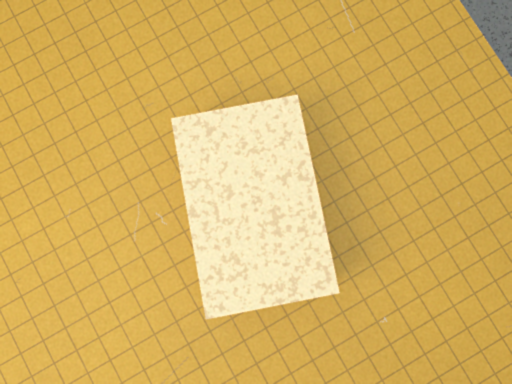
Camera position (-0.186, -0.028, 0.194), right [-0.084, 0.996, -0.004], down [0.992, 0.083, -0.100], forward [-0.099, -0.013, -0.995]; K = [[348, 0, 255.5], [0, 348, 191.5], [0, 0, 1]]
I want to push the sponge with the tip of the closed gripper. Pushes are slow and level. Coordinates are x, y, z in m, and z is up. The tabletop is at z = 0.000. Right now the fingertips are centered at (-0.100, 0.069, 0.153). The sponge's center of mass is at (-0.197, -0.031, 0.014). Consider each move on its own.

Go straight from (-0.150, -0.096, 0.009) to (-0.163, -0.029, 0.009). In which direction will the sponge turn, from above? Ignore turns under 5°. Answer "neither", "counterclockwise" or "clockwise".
counterclockwise

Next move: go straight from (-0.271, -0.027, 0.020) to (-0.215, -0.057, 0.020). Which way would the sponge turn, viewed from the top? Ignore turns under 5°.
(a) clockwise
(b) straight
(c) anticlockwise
c
